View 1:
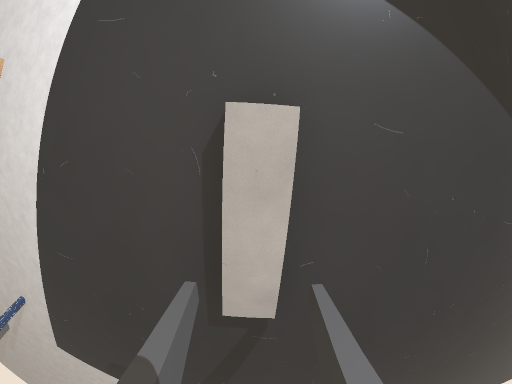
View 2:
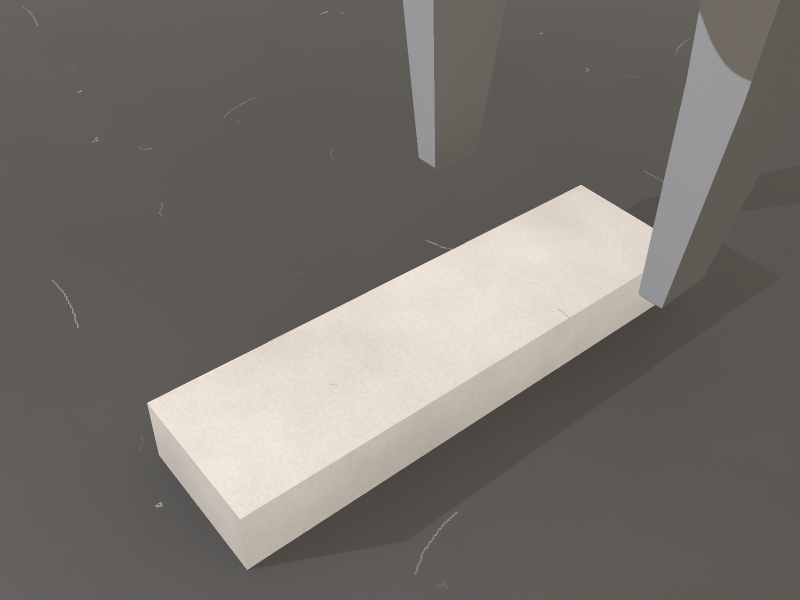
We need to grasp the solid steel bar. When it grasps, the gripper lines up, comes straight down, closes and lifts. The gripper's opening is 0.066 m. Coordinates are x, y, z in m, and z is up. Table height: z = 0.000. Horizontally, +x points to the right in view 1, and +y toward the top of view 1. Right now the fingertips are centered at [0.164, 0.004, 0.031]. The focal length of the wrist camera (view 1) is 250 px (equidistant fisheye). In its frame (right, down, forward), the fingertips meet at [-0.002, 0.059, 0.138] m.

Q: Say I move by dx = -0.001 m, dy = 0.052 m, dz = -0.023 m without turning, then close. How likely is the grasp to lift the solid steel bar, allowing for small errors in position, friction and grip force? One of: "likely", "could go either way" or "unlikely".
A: likely

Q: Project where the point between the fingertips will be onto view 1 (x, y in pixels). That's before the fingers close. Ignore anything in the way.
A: [252, 196]

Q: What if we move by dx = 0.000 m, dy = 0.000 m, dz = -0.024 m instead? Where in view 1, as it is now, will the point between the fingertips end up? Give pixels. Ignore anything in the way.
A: [253, 269]

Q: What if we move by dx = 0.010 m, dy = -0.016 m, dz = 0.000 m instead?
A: [270, 311]

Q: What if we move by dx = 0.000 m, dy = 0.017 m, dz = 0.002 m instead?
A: [253, 272]

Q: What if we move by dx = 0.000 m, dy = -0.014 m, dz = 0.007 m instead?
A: [253, 318]

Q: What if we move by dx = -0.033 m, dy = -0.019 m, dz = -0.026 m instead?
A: [208, 287]

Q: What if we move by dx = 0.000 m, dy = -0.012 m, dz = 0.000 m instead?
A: [253, 307]
